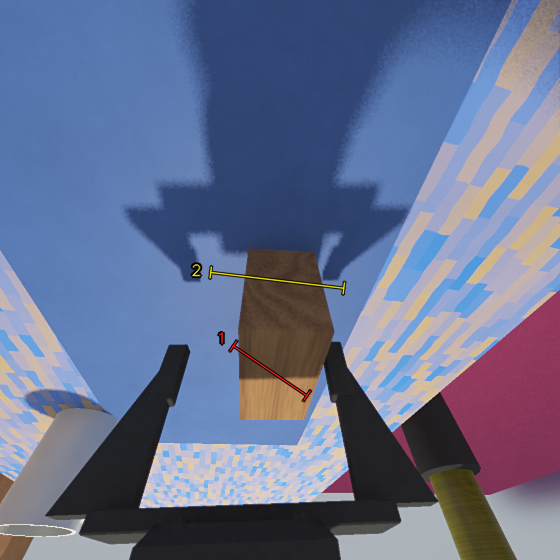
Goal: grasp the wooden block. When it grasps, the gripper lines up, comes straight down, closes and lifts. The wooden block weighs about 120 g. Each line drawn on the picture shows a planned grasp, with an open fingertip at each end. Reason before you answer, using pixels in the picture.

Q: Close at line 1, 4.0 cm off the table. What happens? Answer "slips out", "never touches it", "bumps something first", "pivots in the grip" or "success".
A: Open fingertips: (233, 345) and (306, 395)
Way in: clear.
The fingers overlap it by 2.2 cm from their tips.
They meet a corner or a slope.
That's too steep for friction to hold.
Answer: slips out
